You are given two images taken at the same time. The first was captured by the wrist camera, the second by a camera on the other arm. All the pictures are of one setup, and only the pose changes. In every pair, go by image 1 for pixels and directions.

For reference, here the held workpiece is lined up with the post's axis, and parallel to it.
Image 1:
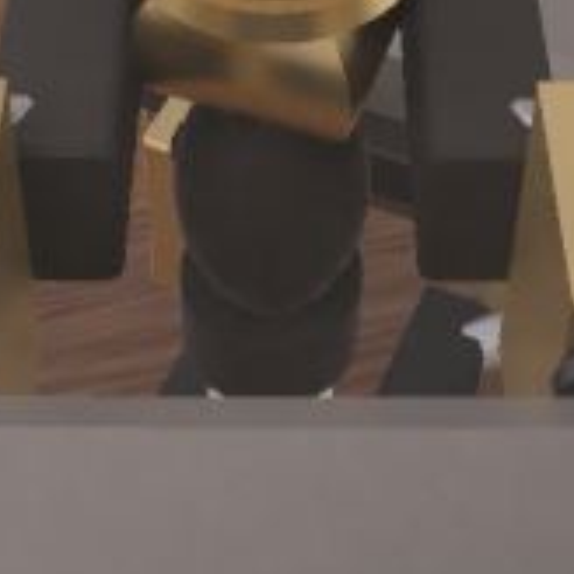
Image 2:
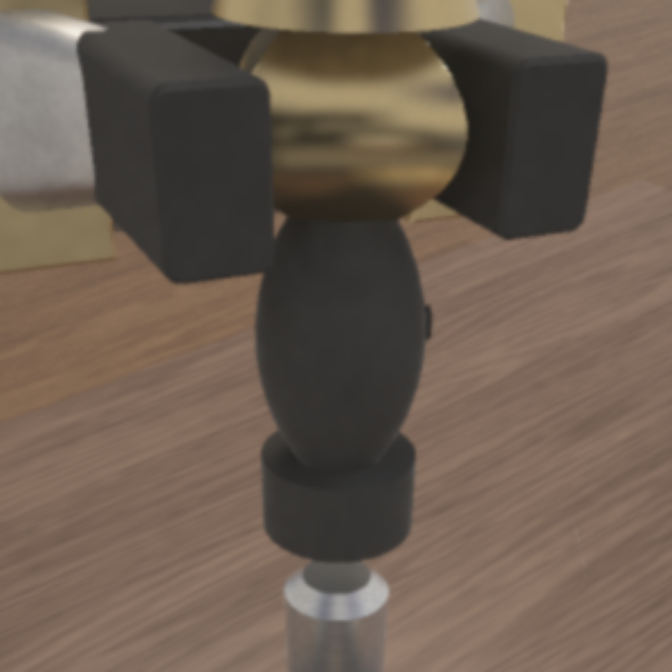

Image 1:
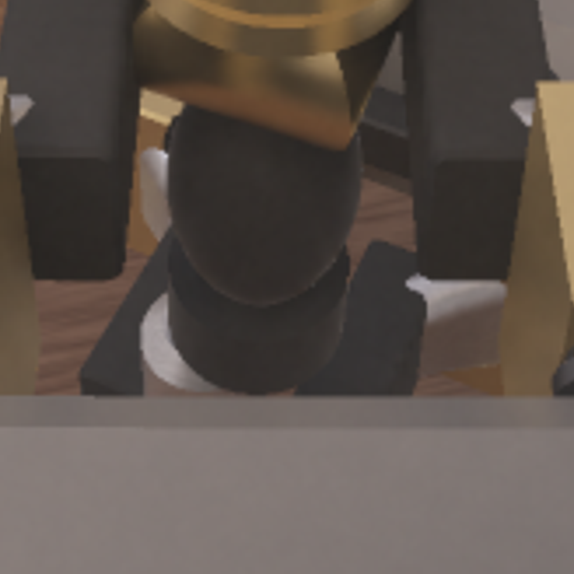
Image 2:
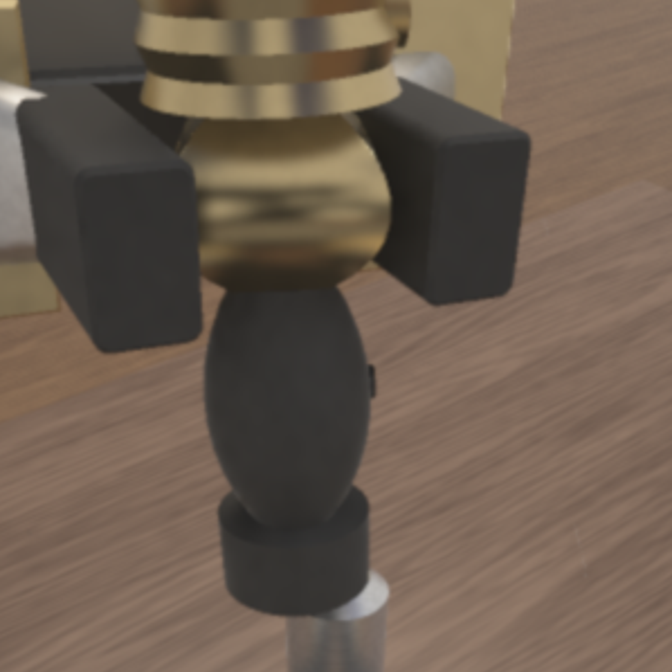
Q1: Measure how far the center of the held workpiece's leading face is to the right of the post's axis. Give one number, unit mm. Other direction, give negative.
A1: 5

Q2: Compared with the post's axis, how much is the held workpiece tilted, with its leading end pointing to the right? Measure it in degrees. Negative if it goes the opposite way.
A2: -1
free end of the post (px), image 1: (204, 321)
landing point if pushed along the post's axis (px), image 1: (256, 322)

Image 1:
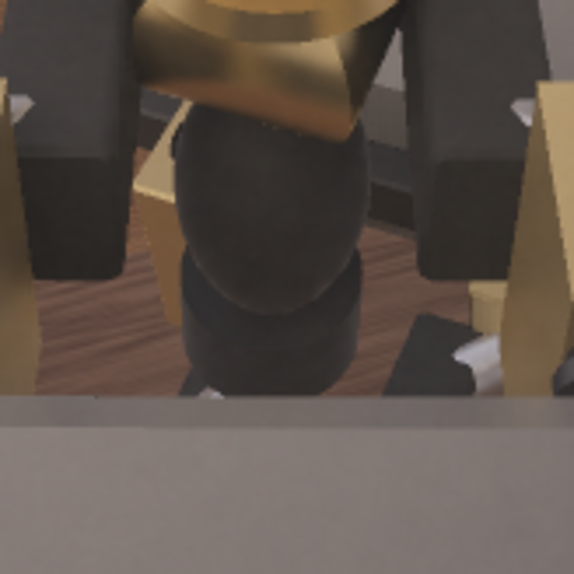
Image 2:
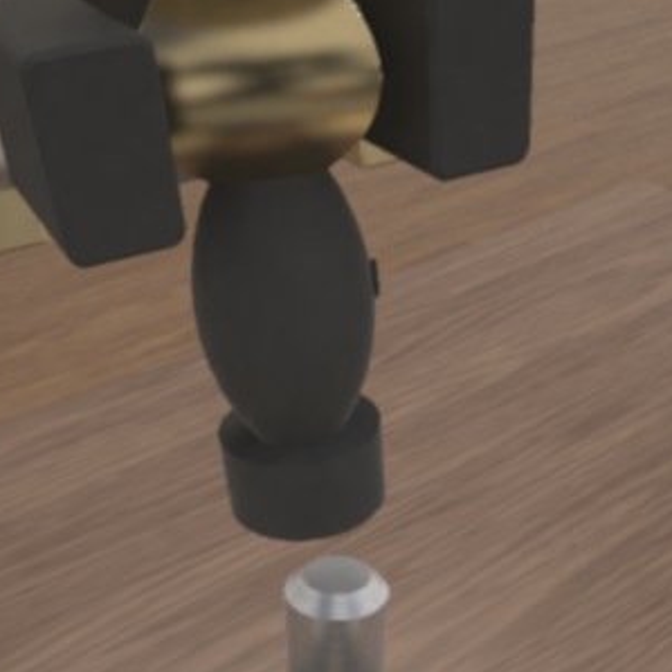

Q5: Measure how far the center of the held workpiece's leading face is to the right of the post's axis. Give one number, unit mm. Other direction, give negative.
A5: 4

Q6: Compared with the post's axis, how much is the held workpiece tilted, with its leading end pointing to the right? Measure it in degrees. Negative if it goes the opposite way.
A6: -6
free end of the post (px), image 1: (241, 417)
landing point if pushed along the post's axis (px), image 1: (283, 401)
